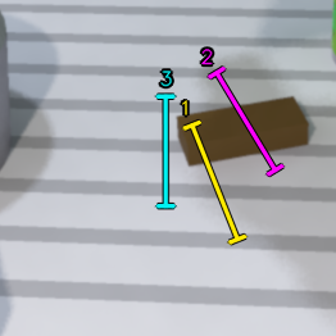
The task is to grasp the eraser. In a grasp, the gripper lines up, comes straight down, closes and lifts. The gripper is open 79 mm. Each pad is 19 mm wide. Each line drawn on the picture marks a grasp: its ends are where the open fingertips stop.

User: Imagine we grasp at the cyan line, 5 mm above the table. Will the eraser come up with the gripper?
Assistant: No.
